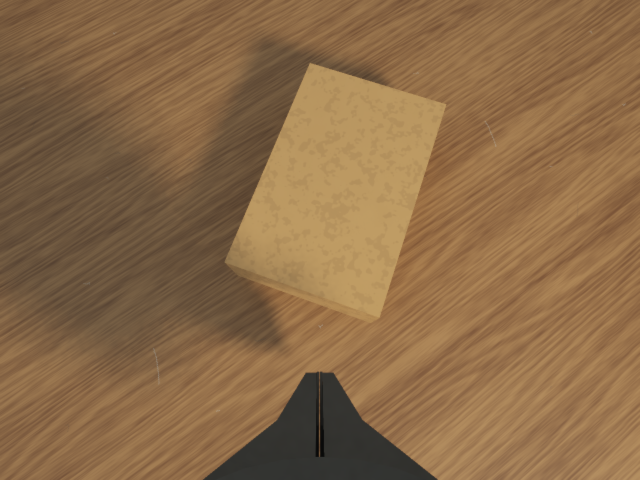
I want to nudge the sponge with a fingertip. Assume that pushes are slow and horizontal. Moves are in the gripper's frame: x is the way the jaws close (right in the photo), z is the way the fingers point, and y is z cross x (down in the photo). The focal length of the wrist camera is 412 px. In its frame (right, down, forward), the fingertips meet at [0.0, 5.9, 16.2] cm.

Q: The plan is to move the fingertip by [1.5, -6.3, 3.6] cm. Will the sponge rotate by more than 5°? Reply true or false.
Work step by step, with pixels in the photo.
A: The push goes from [319, 388] to [352, 214].
In the photo, it goes mostly up.
The center of mass is at [340, 191]. Projected to the push's height, it's at [340, 184].
The push's line passes right of the center of mass.
Pushing up, right of the center of mass, turns it counterclockwise.
Answer: true

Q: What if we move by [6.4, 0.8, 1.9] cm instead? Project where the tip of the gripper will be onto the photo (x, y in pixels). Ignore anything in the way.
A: [464, 379]

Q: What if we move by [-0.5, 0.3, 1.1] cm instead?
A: [307, 378]
